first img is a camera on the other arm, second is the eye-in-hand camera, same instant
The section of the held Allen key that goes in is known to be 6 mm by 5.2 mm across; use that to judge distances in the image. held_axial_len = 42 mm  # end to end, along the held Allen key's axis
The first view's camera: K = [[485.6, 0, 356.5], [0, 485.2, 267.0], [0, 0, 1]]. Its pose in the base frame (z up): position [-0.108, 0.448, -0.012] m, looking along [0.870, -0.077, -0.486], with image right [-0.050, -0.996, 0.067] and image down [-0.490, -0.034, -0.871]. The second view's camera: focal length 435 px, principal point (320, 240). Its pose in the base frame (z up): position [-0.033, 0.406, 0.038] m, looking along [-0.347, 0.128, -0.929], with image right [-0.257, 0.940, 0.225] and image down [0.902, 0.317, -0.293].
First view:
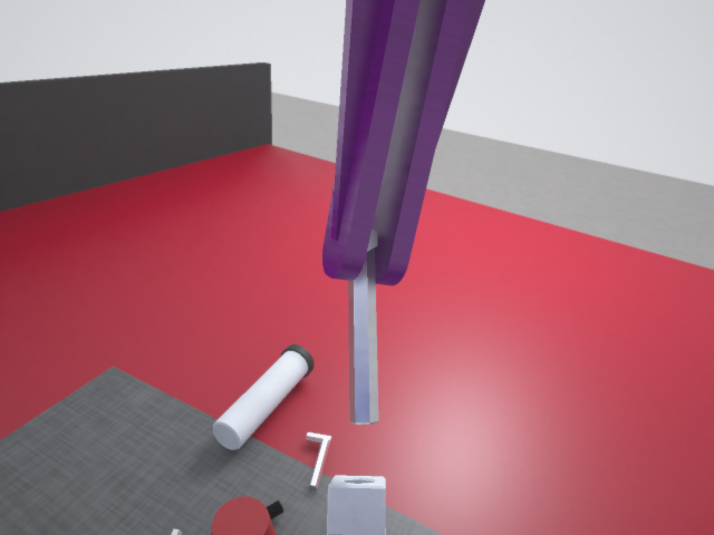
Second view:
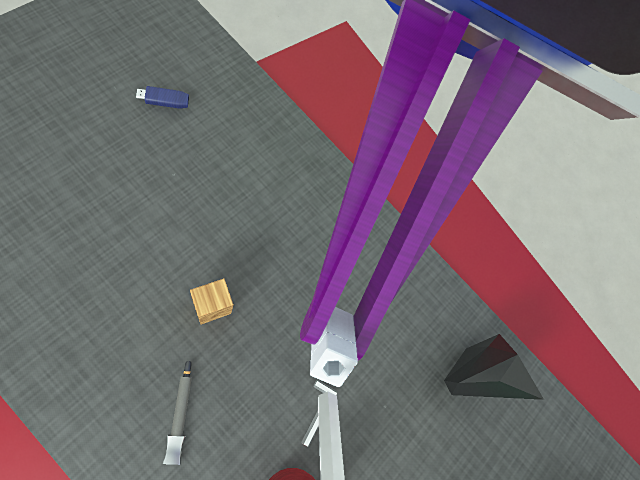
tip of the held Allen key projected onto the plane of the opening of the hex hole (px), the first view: (363, 478)
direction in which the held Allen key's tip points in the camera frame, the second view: [-0.03, -0.39, 0.92]
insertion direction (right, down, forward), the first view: [-0.01, 0.97, -0.25]
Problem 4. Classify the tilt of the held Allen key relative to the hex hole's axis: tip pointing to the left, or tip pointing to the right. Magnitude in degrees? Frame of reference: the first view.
1.6° right
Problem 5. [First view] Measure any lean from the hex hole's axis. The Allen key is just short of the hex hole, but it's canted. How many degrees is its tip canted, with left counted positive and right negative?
-1.6°
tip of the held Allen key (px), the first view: (364, 423)
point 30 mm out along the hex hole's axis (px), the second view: (335, 454)
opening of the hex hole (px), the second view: (333, 369)
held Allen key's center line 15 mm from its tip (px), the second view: (330, 441)
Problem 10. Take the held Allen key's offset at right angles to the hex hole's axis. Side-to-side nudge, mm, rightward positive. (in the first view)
-1.1 mm
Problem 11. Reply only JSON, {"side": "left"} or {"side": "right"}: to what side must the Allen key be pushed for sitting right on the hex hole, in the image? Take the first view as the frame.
{"side": "left"}
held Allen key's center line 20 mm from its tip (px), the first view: (362, 325)
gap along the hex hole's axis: 10.6 mm
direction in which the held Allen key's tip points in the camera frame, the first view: [0.01, 0.98, -0.21]
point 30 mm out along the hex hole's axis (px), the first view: (359, 328)
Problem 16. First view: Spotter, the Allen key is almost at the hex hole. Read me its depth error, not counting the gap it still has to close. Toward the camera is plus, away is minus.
-2.1 mm
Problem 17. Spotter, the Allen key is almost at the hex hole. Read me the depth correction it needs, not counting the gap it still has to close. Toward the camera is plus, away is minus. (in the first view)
+2.1 mm
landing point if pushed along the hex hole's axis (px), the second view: (327, 372)
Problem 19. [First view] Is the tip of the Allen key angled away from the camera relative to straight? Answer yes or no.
yes
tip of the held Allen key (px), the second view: (327, 398)
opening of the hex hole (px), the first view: (358, 480)
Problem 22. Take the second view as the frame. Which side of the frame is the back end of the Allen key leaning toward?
Right
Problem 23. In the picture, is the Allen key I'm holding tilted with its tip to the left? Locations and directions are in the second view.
Yes
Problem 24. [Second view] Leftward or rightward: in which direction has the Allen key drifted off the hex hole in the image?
Leftward
